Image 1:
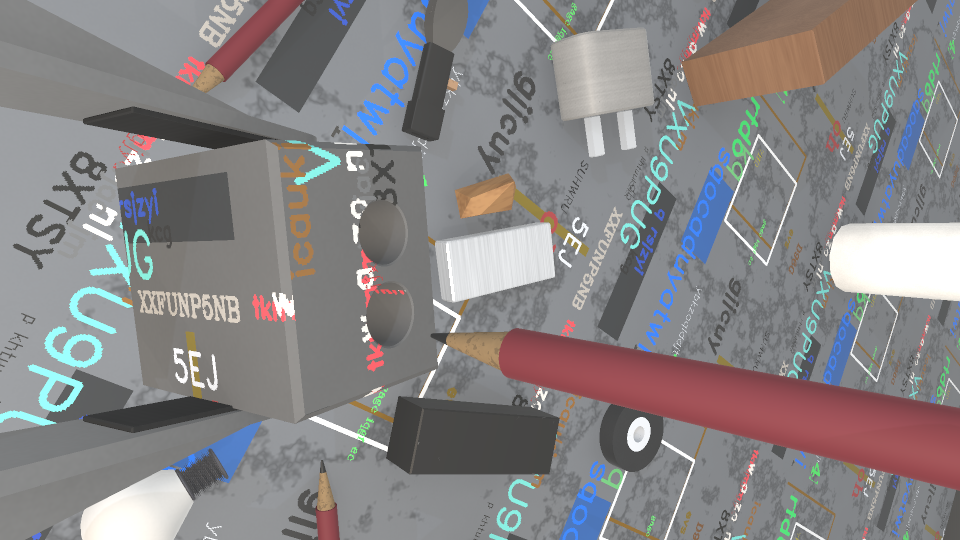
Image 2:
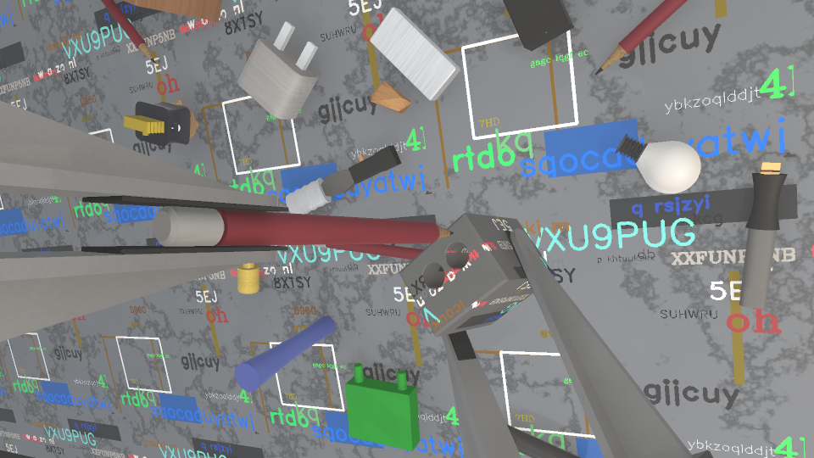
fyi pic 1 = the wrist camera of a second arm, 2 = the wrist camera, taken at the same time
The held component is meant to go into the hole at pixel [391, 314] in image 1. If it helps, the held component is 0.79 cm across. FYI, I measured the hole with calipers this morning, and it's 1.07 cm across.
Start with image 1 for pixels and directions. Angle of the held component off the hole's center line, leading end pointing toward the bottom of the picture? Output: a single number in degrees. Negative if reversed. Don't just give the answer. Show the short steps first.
Leading end at [432, 335]
50 mm back along its center line: [721, 397]
If it were straight, that would be at [731, 364]
The difference has a component of 32.9 px toward the bottom of the picture
At about 8.13 px/mm, that's 32.9 / 8.13 = 4.0 mm
Its rear end leans asin(4.0 / 50) = 5° that way, so its leading end points toward the top of the picture
So: -5
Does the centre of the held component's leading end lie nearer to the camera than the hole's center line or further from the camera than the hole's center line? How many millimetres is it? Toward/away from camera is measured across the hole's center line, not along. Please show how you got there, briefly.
Image 1: leading end at [432, 335], hole at [391, 314]
Image 2: leading end at [452, 233], hole at [456, 255]
Let g be the gap along the axis, d the offset away from image 1's camera, and s the offset downward in image 1
s ≈ 2.9 mm
In image 1 it looks 7.4 mm out along the axis: 0.71 g + 0.7 d - 0.01 s = 7.4
In image 2 it looks -8.8 mm across the axis (down is positive): -0.93 d - 0.36 s = -8.8
Solving: g = 2.2 mm, d = 8.3 mm
So: further, 8.3 mm
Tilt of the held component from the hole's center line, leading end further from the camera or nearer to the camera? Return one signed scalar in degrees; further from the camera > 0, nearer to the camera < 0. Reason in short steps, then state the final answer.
Leading end at [432, 335]
50 mm back along its center line: [721, 397]
If it were straight, that would be at [731, 364]
The difference has a component of 6.3 px nearer to the camera
At about 2.26 px/mm, that's 6.3 / 2.26 = 2.8 mm
Its rear end leans asin(2.8 / 50) = 3° that way, so its leading end points further from the camera
So: +3
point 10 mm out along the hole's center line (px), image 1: [436, 317]
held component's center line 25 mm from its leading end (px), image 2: [420, 232]
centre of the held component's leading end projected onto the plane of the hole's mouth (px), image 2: [455, 233]
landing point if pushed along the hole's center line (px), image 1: [422, 334]
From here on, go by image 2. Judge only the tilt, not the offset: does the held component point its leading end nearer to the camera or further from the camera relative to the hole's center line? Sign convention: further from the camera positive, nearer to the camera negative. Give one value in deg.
+6
